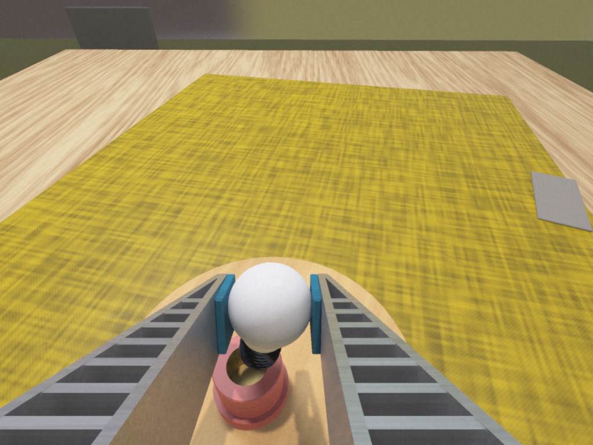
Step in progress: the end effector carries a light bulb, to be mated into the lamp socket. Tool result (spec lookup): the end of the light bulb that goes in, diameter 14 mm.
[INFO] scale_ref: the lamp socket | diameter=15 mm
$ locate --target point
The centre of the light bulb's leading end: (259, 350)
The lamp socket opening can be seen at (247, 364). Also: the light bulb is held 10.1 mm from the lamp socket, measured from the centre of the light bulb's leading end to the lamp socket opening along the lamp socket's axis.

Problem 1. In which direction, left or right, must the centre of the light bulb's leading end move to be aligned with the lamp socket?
left
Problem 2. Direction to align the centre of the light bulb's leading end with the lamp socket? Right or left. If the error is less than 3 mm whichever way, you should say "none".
left
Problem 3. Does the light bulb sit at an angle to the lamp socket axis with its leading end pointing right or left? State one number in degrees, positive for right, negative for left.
-10
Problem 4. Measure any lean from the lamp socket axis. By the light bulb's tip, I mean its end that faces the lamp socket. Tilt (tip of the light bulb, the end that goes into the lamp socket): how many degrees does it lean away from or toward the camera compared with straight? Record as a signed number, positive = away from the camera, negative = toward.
5°
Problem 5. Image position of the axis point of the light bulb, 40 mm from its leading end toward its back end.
(276, 281)
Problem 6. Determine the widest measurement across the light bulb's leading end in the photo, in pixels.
40 px
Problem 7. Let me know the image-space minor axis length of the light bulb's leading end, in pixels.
39 px
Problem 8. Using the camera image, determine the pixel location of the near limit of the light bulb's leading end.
(262, 370)
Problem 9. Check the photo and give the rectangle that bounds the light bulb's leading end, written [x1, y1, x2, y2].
[239, 332, 278, 370]
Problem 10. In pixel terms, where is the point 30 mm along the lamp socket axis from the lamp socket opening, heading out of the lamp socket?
(237, 317)
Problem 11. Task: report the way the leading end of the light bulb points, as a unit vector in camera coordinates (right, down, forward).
[-0.19, 0.71, 0.68]
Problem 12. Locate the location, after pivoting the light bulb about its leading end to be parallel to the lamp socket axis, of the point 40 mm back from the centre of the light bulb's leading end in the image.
(247, 274)
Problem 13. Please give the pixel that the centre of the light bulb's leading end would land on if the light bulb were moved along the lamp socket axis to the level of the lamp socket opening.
(261, 364)
